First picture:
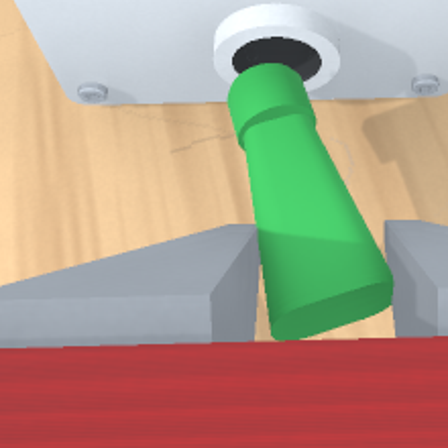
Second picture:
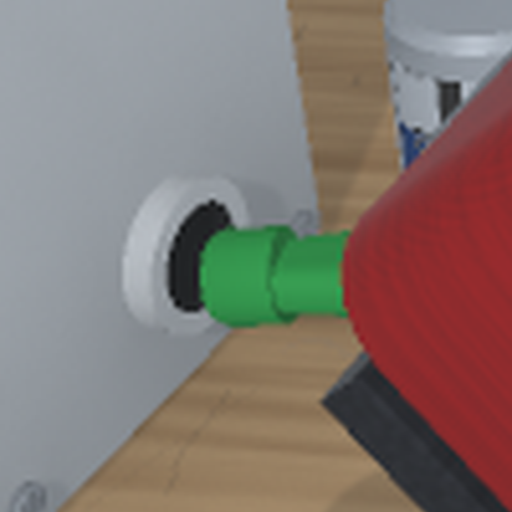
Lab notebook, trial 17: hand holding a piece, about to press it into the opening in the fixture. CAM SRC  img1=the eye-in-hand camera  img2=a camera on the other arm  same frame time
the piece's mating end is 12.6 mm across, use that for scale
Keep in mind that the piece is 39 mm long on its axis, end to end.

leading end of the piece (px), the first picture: (263, 86)
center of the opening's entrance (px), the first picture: (277, 63)
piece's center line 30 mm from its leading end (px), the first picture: (316, 251)
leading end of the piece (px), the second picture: (218, 278)
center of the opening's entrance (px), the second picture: (202, 257)
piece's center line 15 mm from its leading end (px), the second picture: (330, 273)
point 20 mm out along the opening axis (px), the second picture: (335, 290)
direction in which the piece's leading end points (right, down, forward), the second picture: [-0.98, 0.05, 0.19]
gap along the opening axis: 4.0 mm
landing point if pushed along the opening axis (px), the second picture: (192, 271)
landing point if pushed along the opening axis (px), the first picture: (263, 65)
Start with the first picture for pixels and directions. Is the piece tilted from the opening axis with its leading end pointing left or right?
left
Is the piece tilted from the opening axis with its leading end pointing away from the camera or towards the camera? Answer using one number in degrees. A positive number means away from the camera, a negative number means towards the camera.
8
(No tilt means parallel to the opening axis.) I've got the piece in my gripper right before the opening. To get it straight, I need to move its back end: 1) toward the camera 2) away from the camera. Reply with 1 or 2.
2
